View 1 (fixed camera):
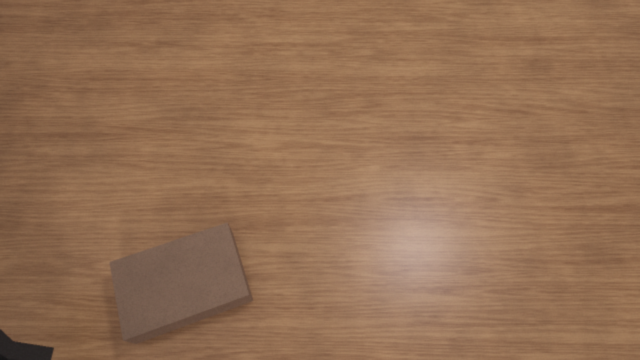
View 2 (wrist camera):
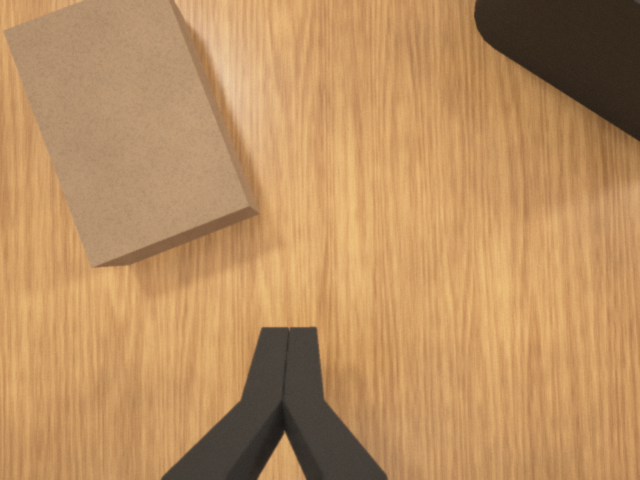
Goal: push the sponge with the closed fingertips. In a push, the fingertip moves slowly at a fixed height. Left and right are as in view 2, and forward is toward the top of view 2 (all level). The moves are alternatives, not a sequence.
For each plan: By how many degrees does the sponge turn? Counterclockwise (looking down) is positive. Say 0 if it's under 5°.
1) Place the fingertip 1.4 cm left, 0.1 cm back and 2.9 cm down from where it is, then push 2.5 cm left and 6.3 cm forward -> 6
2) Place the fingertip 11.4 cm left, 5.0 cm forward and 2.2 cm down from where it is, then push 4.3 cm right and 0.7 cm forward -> 21
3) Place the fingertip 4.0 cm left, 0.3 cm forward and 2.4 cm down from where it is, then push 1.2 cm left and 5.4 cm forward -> 0
